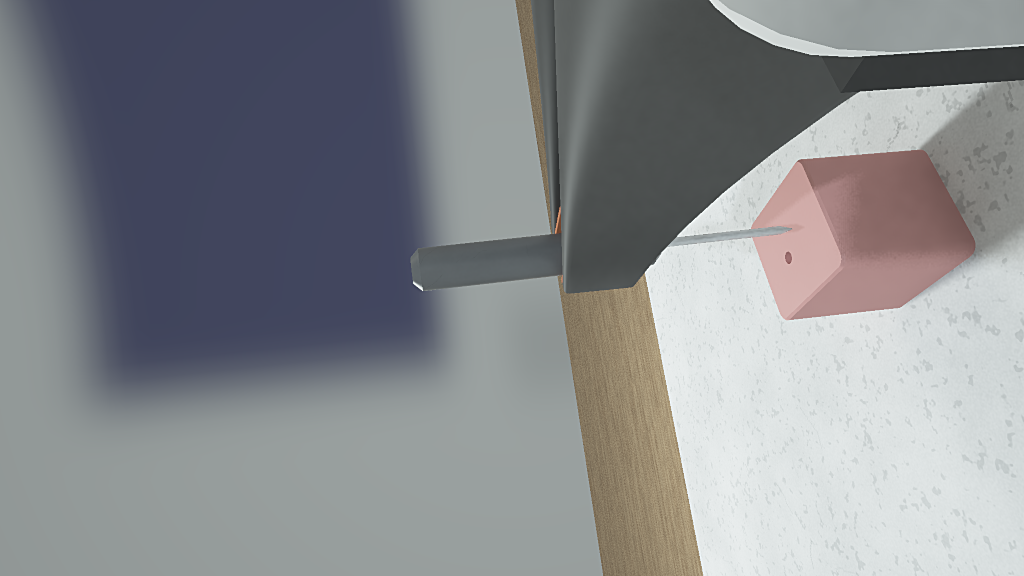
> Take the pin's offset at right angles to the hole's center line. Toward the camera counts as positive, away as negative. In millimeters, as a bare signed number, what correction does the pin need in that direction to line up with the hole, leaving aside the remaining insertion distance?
-20.2

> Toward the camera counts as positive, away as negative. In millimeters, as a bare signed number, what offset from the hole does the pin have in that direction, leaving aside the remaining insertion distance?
20.2

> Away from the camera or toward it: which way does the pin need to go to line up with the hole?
away

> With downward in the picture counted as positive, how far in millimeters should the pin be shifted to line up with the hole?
+7.7 mm

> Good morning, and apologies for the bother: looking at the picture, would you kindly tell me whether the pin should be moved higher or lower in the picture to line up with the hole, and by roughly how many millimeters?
Lower, by 7.7 mm
